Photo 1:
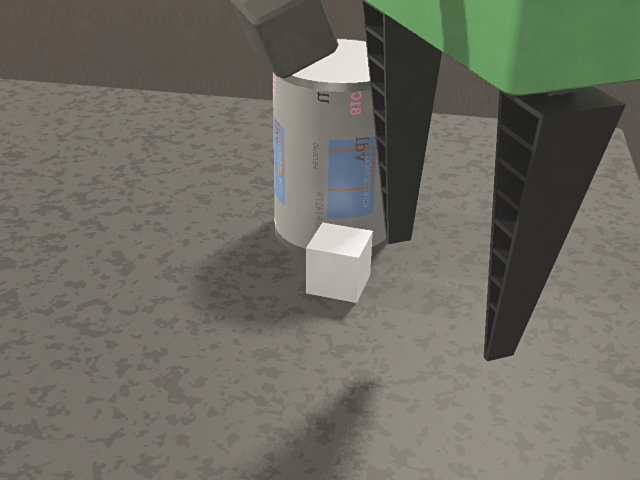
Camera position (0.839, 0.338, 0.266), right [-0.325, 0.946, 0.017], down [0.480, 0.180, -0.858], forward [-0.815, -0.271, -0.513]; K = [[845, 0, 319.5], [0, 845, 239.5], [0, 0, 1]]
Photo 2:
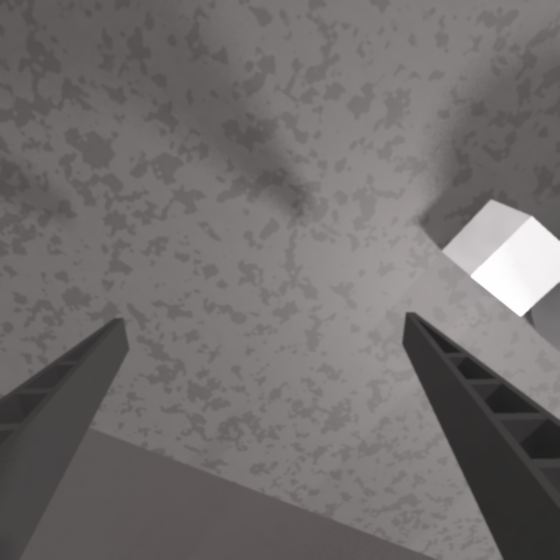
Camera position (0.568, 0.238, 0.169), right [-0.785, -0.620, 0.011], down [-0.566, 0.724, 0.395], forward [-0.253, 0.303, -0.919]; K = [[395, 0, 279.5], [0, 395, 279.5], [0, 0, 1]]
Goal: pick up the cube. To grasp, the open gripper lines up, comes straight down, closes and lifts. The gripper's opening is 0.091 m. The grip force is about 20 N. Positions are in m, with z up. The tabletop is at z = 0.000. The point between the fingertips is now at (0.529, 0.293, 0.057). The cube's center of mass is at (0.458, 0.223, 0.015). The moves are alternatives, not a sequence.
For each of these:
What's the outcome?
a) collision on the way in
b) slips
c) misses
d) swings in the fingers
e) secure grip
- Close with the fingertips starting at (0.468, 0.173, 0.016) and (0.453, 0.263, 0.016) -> e
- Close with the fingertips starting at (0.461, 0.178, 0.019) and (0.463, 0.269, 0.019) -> e
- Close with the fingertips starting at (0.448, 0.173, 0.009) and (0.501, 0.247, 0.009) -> b
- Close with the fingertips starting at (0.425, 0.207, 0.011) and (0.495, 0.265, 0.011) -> a
